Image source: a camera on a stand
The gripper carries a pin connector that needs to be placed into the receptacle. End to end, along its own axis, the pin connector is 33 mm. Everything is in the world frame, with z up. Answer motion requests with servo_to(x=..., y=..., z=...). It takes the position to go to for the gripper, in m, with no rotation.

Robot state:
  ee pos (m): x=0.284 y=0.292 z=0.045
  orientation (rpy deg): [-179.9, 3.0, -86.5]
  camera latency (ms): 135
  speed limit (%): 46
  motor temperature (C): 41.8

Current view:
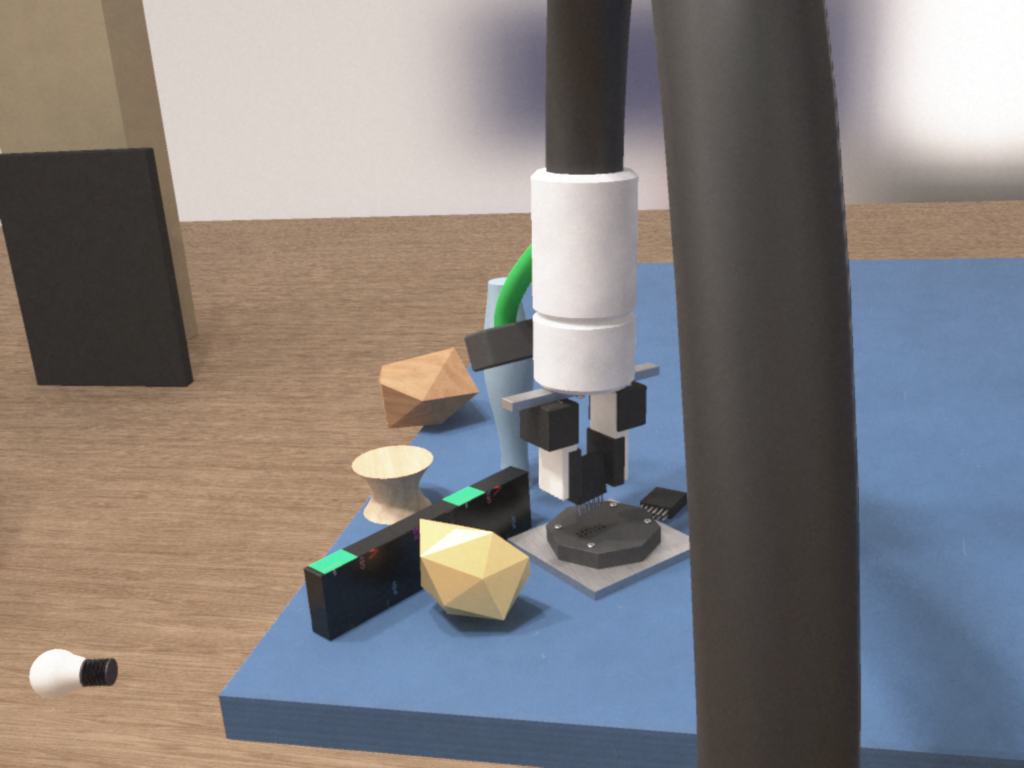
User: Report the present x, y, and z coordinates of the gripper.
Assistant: x=0.284 y=0.292 z=0.045
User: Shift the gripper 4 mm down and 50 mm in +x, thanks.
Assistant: servo_to(x=0.334, y=0.292, z=0.041)
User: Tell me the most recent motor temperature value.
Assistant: 41.8 C
